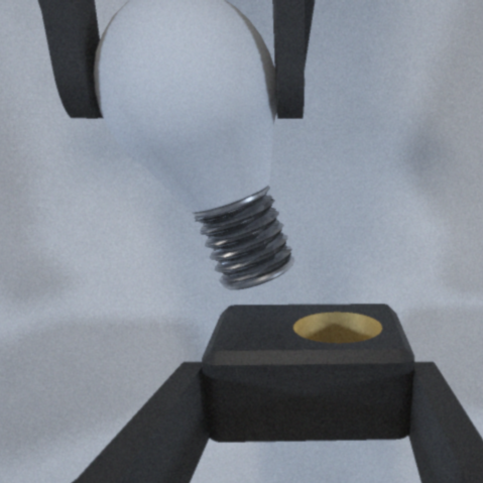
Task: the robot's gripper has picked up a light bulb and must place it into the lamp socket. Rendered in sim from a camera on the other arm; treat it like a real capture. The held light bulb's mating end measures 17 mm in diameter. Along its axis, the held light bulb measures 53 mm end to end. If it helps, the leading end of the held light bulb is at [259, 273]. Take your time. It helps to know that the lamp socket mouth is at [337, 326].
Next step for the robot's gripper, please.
Tilt the light bulb's tail end 17° to the right and 3° further from the camera, pivoting on its leading end. Shift the light bulb 16.3 mm to the right and 8.8 mm nearer to the camera. Then guide it straight in.
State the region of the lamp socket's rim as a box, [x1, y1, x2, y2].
[294, 312, 381, 343]
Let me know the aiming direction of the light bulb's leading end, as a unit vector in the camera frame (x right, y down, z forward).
[0.29, 0.84, 0.45]
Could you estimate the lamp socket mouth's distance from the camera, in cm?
11.9 cm
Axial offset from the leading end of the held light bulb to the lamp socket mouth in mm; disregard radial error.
9.0 mm
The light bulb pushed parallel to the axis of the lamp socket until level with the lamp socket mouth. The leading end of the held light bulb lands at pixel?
[261, 313]
